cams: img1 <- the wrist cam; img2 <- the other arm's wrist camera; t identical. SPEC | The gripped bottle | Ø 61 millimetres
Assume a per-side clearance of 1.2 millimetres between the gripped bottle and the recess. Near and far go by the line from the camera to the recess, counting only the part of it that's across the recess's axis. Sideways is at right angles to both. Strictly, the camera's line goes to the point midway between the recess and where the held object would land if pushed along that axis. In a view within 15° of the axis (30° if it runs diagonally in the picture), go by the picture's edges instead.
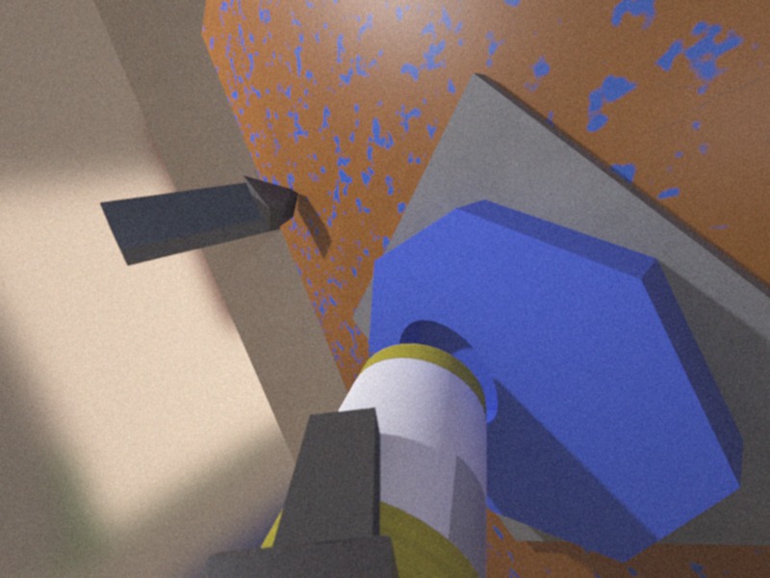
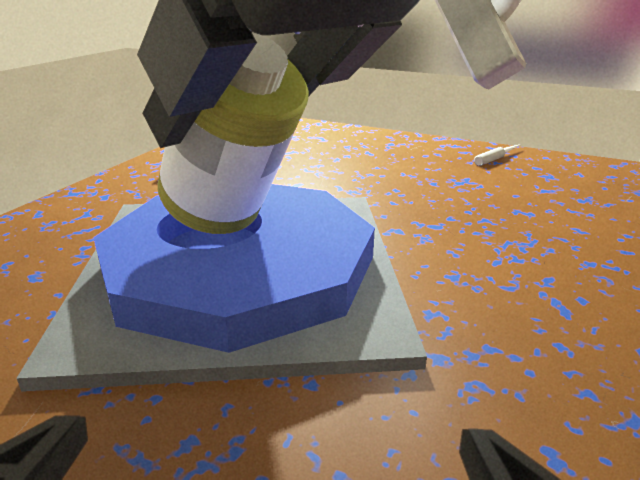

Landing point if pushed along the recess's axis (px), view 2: (213, 223)
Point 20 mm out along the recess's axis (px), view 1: (416, 396)
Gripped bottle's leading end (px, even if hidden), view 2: (210, 194)
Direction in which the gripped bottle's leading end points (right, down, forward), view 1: [0.28, -0.38, 0.88]
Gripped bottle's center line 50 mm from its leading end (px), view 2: (230, 132)
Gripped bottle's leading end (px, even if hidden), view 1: (420, 395)
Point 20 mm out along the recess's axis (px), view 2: (206, 193)
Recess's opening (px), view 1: (441, 375)
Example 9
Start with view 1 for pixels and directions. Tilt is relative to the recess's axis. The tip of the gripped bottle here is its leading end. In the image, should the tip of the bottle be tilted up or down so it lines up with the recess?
down
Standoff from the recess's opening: 19.3 mm
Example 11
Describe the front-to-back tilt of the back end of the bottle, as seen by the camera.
Leaning toward the camera
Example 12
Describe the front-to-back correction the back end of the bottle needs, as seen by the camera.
Leaning away from the camera
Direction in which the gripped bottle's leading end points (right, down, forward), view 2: [-0.36, 0.58, 0.73]
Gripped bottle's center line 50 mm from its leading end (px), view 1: (392, 496)
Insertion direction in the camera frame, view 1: [0.73, -0.34, 0.60]
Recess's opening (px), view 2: (210, 223)
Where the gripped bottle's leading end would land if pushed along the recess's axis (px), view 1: (444, 375)
